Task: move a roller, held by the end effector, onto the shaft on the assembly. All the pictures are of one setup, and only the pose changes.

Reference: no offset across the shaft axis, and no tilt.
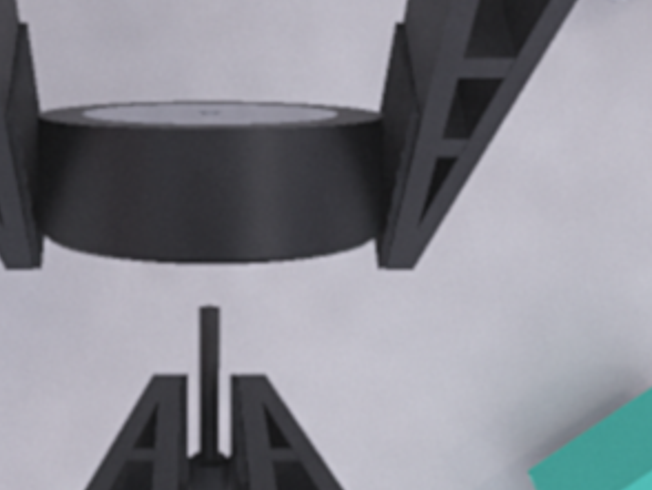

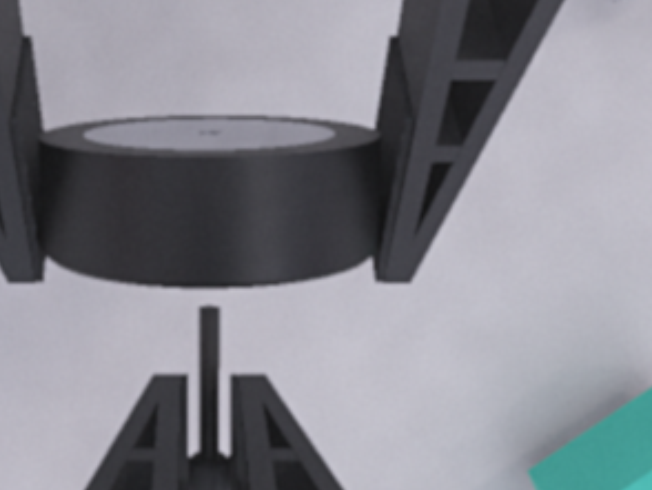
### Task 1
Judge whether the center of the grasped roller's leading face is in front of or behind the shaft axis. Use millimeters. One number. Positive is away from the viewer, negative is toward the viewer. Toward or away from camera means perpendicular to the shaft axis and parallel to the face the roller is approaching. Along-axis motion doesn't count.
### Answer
1.9

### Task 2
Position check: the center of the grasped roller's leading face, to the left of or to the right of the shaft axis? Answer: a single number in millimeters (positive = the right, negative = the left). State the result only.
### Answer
0.0

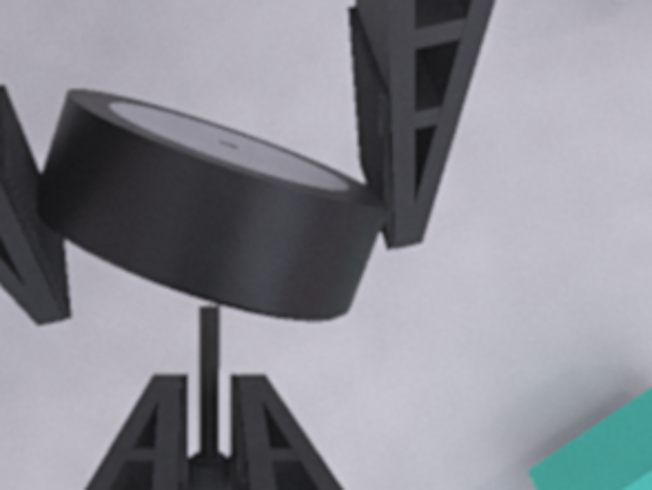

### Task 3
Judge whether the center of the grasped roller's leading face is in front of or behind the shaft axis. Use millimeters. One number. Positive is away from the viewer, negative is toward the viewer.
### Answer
0.8

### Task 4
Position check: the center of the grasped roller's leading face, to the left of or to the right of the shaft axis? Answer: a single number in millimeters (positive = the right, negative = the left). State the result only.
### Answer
-2.7

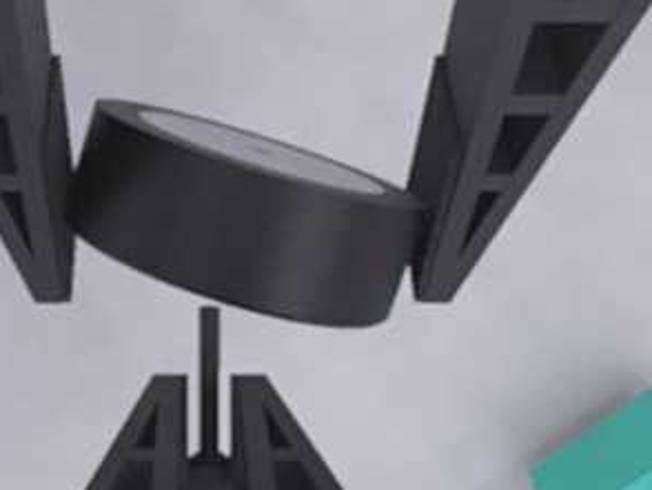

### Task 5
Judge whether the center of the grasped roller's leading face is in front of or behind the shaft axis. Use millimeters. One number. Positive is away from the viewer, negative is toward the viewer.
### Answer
-2.5

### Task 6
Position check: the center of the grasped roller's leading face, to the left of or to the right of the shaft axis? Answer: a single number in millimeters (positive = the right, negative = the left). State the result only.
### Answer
2.2

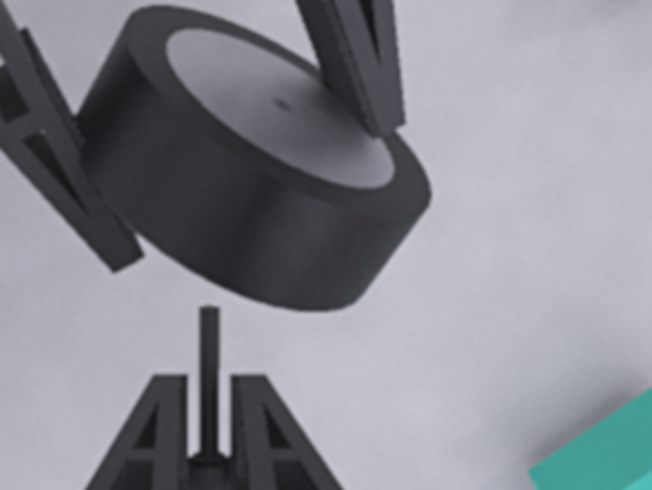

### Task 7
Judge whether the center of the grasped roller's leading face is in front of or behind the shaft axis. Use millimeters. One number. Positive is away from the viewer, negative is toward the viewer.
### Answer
0.5

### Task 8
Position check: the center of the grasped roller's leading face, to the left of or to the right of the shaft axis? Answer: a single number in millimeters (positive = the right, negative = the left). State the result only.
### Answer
1.8

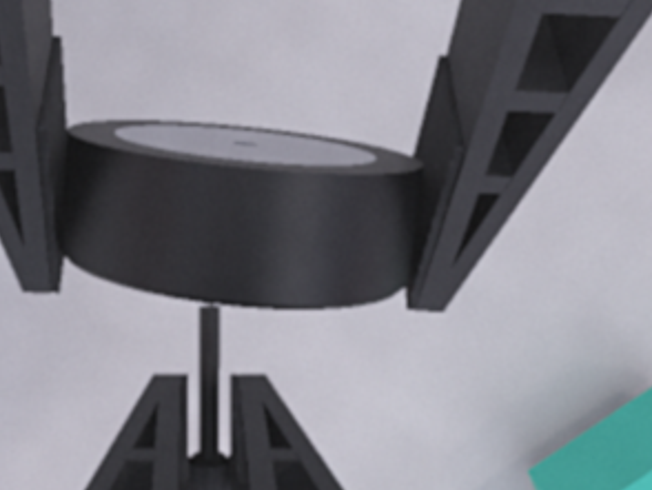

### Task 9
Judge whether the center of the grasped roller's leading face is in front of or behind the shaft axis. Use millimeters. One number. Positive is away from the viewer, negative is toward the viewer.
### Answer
-5.4

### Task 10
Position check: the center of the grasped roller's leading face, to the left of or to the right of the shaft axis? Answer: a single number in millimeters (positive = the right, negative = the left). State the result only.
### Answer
3.2

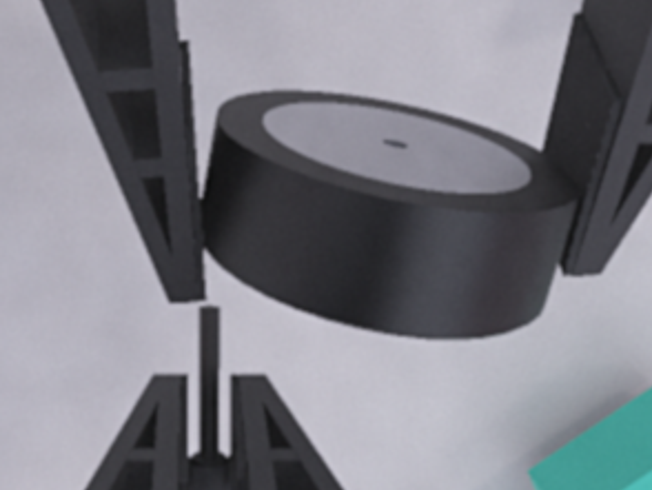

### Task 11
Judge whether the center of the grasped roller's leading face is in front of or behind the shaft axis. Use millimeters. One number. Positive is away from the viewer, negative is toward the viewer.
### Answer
-5.2

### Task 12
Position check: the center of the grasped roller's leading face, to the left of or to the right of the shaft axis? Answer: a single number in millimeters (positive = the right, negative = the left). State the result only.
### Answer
21.9

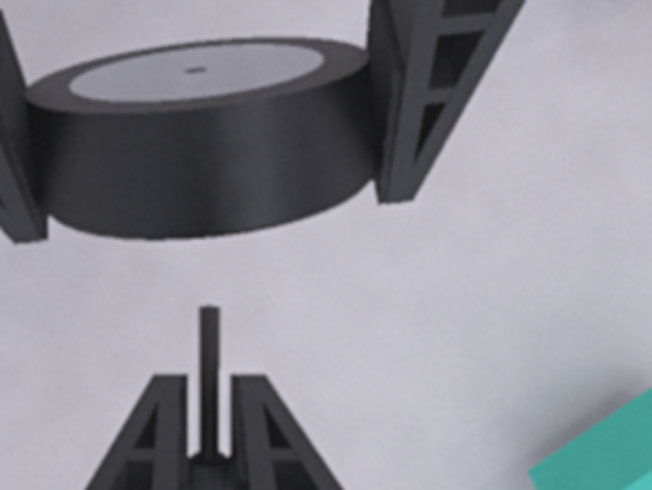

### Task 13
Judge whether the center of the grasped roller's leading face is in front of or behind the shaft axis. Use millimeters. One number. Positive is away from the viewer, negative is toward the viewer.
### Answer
2.9

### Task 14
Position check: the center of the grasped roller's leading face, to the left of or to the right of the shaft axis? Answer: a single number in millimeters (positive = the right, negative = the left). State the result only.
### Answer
-0.2
